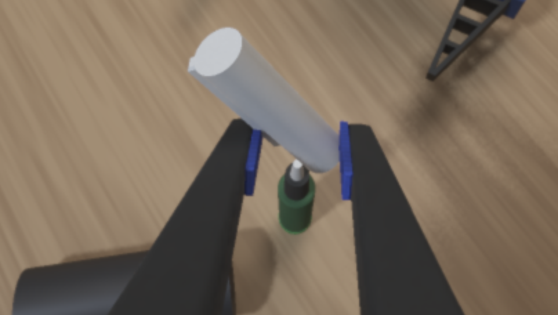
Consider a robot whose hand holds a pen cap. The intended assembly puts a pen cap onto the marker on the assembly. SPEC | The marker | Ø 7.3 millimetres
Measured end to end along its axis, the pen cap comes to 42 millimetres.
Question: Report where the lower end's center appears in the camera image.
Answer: (323, 152)
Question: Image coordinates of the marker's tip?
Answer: (297, 163)
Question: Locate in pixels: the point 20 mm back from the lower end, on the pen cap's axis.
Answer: (279, 110)
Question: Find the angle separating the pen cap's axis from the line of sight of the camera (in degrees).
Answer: 37°
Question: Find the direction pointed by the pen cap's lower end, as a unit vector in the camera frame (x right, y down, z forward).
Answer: [0.44, 0.59, 0.68]
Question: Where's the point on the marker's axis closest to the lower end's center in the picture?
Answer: (298, 136)
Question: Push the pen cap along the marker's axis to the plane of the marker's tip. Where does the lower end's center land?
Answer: (319, 177)
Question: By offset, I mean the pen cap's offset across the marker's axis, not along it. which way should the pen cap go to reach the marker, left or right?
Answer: left
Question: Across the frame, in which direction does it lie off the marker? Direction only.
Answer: right
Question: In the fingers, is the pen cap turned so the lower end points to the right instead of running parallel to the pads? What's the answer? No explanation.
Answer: Yes
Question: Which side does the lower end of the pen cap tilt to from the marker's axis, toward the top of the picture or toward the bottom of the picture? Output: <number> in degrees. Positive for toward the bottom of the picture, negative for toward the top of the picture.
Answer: +10
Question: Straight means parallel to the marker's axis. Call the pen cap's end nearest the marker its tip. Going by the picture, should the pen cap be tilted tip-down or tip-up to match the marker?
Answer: tip-up
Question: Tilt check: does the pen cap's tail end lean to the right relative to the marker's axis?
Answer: No
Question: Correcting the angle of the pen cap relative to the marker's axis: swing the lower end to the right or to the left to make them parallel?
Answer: Left
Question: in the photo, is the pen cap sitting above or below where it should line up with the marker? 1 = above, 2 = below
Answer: 2
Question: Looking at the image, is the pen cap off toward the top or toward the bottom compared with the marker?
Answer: It's off toward the bottom of the image.
